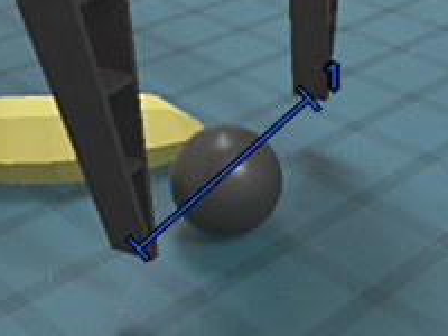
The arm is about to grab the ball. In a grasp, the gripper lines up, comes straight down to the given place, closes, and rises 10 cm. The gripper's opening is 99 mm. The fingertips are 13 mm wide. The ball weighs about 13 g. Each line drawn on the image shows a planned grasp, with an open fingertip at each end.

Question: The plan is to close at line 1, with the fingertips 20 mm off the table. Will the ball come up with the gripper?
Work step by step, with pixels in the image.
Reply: Open fingertips: (138, 248) and (308, 98)
Way in: clear.
The fingers overlap it by 14 mm from their tips.
Width at the pads: 33 mm
Once gripped, the pads press on it about 10° from head-on.
Weight: about 13 g
Center of mass: (226, 180), 0 mm horizontally from the middle of where it's gripped
The pads can hold that.
Answer: Yes.
